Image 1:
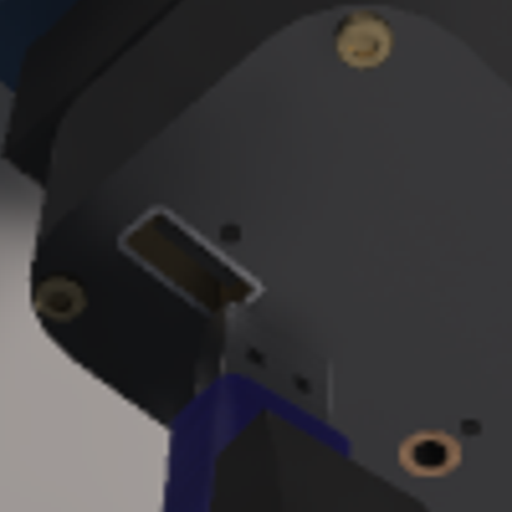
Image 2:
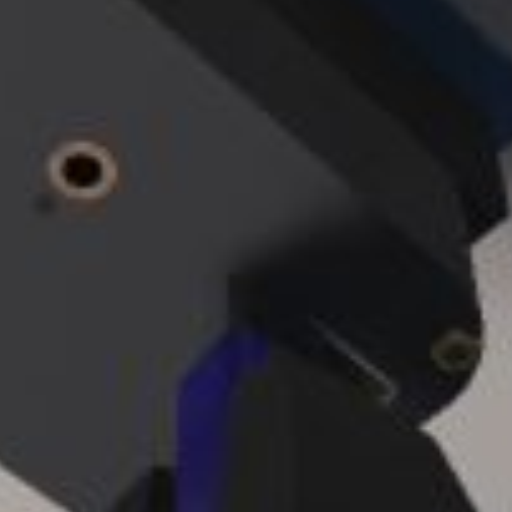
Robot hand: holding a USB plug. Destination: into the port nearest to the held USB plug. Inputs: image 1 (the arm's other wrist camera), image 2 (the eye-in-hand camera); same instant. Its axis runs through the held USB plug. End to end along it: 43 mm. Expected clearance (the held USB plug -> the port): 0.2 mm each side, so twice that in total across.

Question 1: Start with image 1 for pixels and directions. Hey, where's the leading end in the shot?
(265, 343)

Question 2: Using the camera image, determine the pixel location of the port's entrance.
(190, 265)

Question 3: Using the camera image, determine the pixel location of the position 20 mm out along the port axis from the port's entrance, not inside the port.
(181, 411)

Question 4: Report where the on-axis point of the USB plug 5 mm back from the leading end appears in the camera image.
(263, 379)

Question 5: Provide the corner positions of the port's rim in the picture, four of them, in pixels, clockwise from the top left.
(121, 241), (159, 210), (257, 288), (220, 318)

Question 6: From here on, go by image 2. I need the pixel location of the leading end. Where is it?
(261, 314)

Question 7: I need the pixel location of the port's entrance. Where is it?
(331, 369)

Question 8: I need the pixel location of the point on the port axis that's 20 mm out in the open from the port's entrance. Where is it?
(339, 510)

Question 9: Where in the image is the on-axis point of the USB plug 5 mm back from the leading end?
(263, 345)

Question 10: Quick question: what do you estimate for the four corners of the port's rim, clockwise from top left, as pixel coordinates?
(269, 348), (305, 320), (392, 390), (356, 417)

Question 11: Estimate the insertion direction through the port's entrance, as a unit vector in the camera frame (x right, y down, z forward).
[0.00, -0.54, 0.84]

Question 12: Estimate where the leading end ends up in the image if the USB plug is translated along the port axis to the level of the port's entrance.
(261, 305)

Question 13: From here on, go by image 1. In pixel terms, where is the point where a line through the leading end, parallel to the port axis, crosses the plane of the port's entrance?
(265, 333)

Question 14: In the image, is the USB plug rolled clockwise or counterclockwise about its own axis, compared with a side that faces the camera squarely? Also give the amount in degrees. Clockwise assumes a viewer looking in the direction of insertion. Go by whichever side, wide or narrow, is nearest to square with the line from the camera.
Clockwise, 36°

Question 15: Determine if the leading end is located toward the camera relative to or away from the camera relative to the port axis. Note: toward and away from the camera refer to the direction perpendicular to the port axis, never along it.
Away

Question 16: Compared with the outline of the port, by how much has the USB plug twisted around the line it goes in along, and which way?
Anticlockwise, 7°.

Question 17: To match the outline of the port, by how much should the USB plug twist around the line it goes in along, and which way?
Clockwise, 7°.

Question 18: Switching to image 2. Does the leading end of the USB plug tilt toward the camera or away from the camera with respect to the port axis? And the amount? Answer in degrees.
Away, 2°
